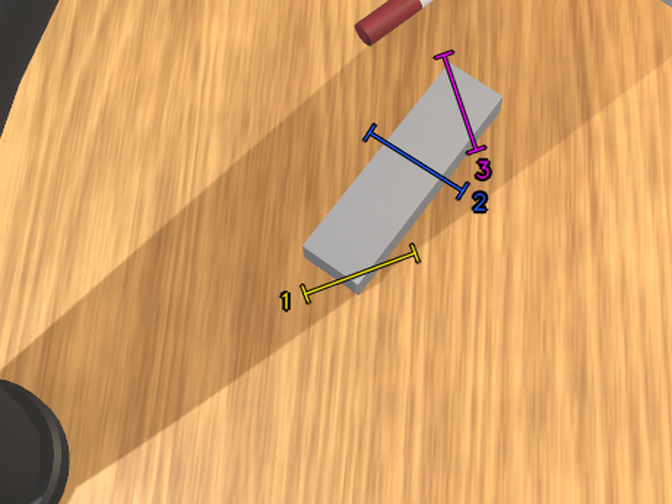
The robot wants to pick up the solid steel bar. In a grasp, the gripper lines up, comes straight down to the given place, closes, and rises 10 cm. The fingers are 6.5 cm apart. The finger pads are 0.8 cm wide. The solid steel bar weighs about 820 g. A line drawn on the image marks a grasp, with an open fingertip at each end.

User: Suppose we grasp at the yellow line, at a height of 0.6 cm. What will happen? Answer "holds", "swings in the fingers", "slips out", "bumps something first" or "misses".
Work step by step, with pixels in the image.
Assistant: Open fingertips: [305, 294] and [415, 253]
Way in: clear.
The fingers overlap it by 1.3 cm from their tips.
They meet a corner or a slope.
That's too steep for friction to hold.
Answer: slips out
